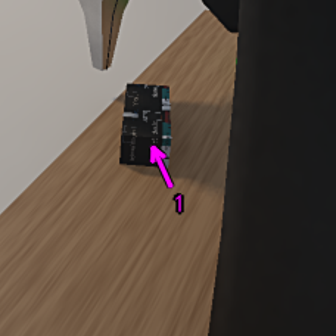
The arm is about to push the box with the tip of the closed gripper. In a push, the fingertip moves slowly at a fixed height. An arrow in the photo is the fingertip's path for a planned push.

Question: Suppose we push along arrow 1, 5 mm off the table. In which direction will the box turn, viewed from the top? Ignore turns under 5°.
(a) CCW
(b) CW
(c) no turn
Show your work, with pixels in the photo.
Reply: The push goes from (170, 185) to (153, 147).
In the photo, it goes mostly up.
The center of mass is at (145, 122). Projected to the push's height, it's at (145, 130).
The push's line passes through the center of mass.
Pushing up, through the center of mass, slides it with almost no turn.
Answer: c
